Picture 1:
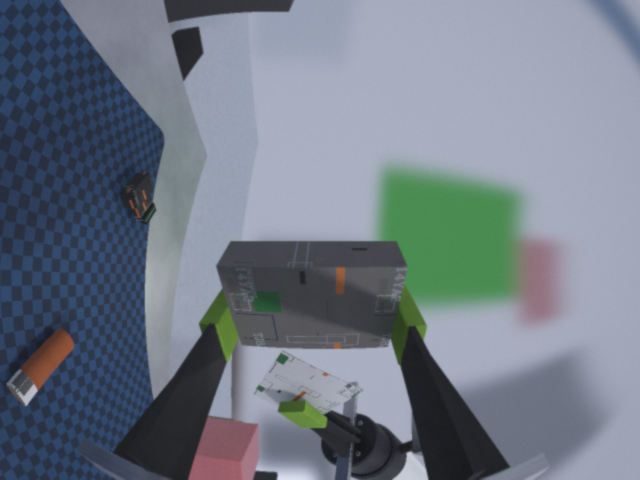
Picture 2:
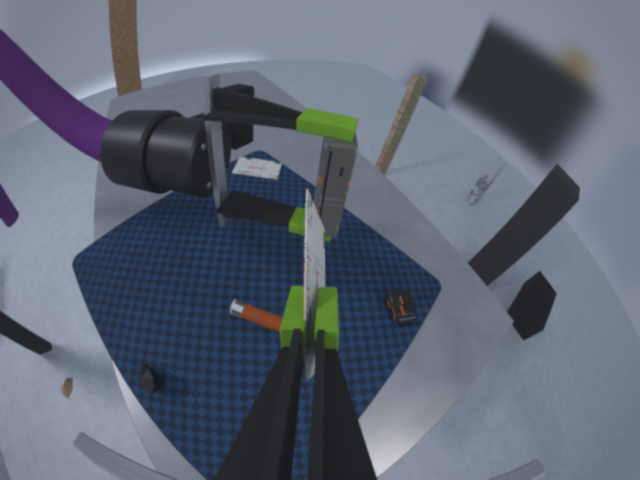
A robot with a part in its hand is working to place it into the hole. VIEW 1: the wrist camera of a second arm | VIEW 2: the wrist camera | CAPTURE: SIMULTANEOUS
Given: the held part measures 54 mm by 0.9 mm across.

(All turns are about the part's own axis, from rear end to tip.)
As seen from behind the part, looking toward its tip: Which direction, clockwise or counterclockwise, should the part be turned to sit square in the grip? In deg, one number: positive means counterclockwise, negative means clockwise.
-8

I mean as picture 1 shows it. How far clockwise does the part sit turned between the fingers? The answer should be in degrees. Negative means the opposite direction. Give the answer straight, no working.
8

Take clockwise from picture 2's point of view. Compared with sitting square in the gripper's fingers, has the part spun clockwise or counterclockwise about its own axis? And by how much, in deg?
counterclockwise, 8 degrees

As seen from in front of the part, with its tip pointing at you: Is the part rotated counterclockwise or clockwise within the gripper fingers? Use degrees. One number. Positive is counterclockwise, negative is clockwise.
-8
